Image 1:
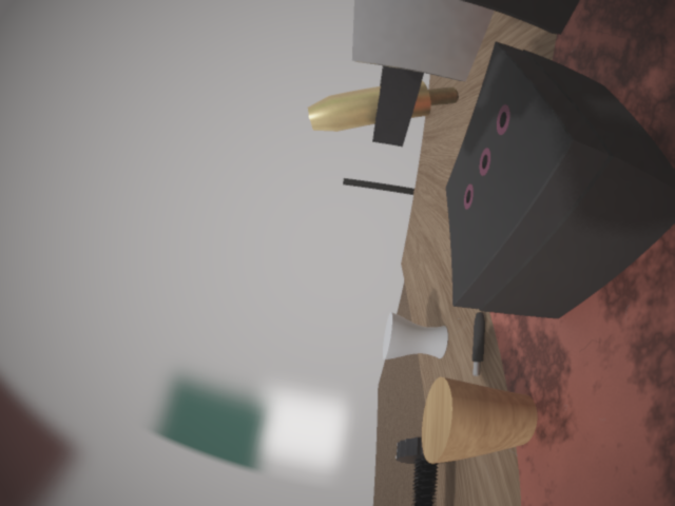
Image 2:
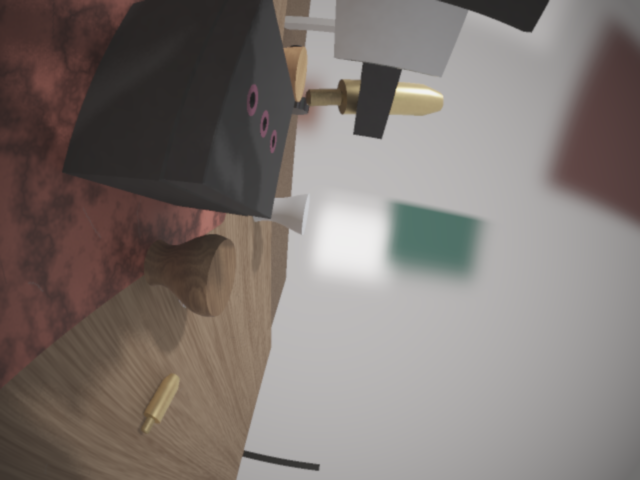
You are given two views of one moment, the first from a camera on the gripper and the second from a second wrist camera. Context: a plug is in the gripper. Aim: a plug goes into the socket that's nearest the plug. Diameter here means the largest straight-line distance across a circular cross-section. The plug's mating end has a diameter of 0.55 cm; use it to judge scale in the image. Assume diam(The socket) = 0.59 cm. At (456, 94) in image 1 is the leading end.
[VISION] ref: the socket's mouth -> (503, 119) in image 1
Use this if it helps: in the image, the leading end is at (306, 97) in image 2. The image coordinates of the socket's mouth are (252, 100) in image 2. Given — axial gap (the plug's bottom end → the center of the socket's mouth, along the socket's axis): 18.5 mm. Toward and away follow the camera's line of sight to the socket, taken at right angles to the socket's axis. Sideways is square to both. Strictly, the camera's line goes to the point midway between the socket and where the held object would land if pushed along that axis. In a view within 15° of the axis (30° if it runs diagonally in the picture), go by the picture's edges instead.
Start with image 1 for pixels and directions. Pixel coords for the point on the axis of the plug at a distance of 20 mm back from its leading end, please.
(396, 102)
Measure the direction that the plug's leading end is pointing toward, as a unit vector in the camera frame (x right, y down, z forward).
[0.98, -0.20, -0.07]
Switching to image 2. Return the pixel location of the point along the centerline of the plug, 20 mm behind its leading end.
(368, 97)
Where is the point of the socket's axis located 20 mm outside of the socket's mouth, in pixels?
(312, 105)
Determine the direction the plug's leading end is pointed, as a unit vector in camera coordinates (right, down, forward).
[-0.98, 0.13, -0.17]
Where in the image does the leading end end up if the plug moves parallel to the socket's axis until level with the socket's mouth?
(249, 93)
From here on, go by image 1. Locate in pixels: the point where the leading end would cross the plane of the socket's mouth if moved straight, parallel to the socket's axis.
(507, 108)
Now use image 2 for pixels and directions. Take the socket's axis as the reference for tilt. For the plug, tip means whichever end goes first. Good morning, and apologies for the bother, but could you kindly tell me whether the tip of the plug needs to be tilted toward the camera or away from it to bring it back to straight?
Away
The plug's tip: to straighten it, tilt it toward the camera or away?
Away, by 18°.
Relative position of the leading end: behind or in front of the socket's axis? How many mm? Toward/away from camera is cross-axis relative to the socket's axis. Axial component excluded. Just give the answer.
4.1 mm in front
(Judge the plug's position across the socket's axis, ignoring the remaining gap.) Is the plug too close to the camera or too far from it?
Too close
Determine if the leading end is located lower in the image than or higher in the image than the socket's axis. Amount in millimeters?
2.2 mm higher
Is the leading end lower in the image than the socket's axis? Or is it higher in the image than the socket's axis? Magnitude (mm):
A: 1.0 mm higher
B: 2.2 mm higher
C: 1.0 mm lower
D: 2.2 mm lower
B
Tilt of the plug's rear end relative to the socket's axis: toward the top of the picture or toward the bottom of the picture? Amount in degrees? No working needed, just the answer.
9° up
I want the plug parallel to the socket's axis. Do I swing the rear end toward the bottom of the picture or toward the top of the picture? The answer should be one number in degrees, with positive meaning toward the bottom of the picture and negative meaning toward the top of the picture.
9
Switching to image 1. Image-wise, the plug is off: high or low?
High
